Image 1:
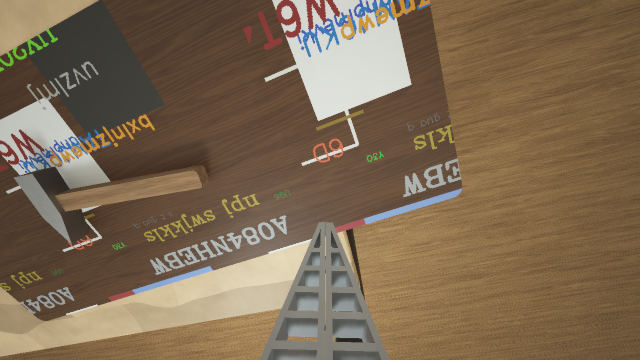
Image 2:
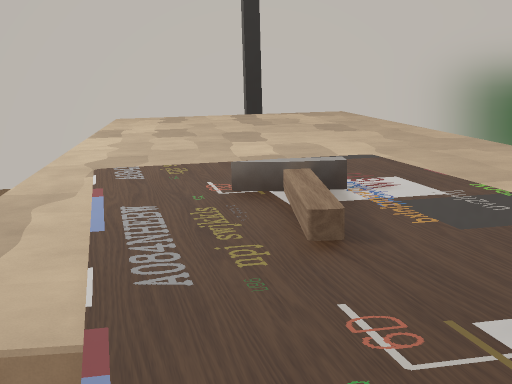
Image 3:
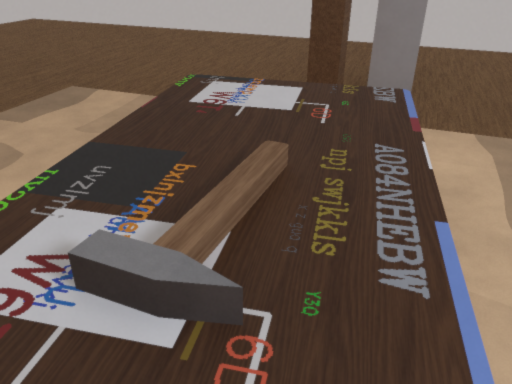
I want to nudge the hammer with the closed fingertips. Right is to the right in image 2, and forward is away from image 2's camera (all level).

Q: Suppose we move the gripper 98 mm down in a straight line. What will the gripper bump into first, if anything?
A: Nothing
